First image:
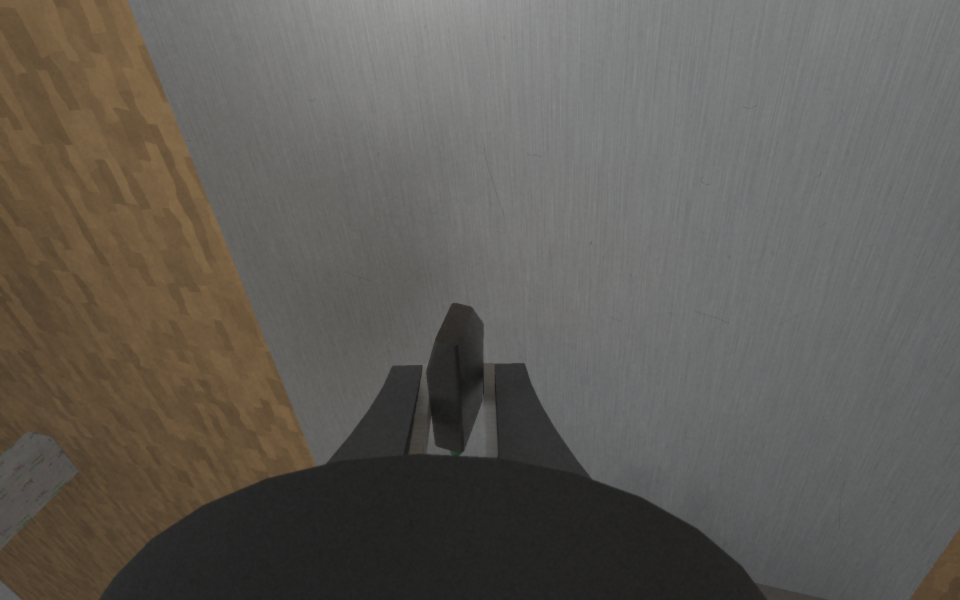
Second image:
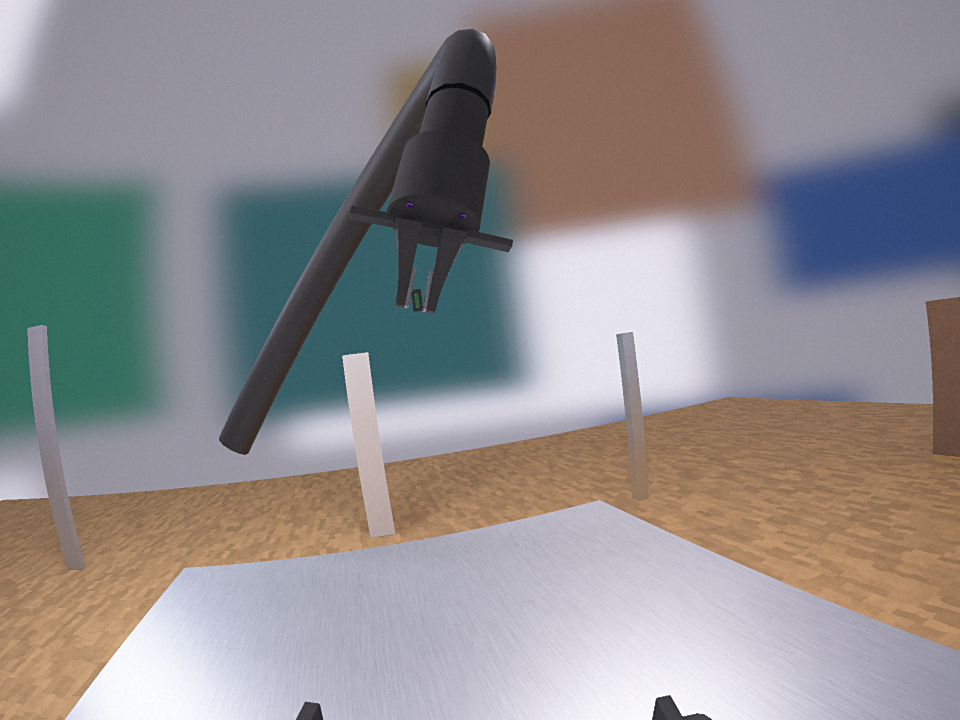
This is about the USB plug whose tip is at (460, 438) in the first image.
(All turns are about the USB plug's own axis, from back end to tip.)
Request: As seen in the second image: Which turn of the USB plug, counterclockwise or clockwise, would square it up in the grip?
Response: Clockwise
